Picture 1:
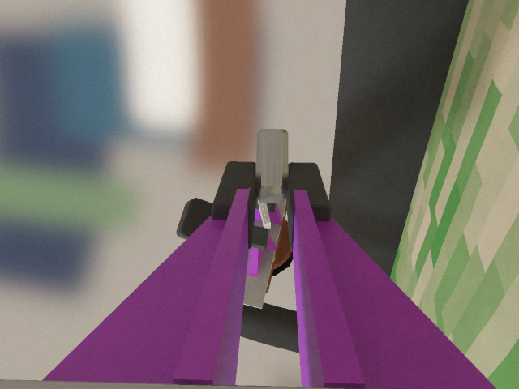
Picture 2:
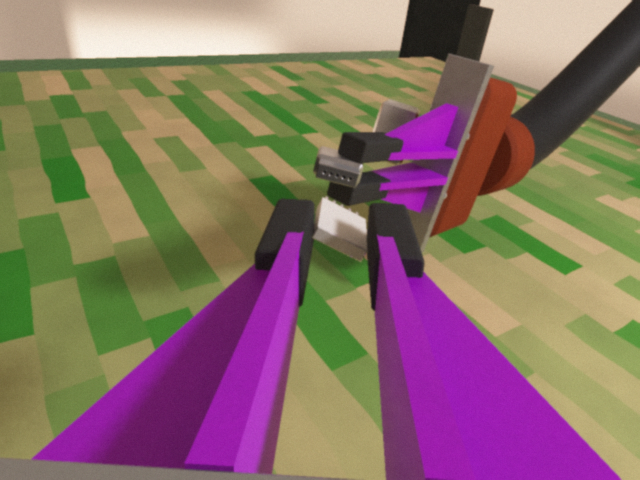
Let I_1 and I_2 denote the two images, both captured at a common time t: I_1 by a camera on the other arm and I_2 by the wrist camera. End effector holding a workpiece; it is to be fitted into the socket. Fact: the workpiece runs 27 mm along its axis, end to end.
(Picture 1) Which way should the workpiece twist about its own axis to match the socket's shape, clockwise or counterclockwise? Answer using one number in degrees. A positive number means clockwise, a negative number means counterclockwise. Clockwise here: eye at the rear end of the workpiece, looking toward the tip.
-14
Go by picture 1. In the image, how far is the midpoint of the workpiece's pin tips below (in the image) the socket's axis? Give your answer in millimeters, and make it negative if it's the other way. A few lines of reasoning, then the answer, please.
Tip at [263, 207], socket at [271, 180]
Gap along the axis ≈ 42.8 mm
Pushed straight in, it lands at [261, 184]
Its miss has a component of 3.7 px down in the image
Scale that way ≈ 2.8 px/mm
Offset = 3.7 / 2.8 = 1.3 mm
So: 1.3
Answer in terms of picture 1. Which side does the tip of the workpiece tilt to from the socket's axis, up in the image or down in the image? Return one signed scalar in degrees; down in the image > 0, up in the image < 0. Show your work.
Tip at [263, 207]
20 mm back along its center line: [264, 214]
If it were straight, that would be at [264, 214]
The difference has a component of 0.0 px up in the image
At about 1.92 px/mm, that's 0.0 / 1.92 = 0.0 mm
Its rear end leans asin(0.0 / 20) = 0° that way
So: 0
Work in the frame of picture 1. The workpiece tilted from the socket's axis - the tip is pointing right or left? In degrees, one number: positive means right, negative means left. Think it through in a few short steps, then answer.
Tip at [263, 207]
20 mm back along its center line: [264, 214]
If it were straight, that would be at [264, 214]
The difference has a component of 0.0 px right
At about 1.95 px/mm, that's 0.0 / 1.95 = 0.0 mm
Its rear end leans asin(0.0 / 20) = 0° that way
So: 0
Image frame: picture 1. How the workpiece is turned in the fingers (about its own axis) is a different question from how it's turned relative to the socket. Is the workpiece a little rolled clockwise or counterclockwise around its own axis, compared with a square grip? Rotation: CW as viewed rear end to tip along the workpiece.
clockwise
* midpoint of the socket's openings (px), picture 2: [337, 175]
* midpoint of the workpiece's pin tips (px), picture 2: [341, 206]
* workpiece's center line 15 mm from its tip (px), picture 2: [340, 225]
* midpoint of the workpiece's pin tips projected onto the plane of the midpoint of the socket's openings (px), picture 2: [343, 167]
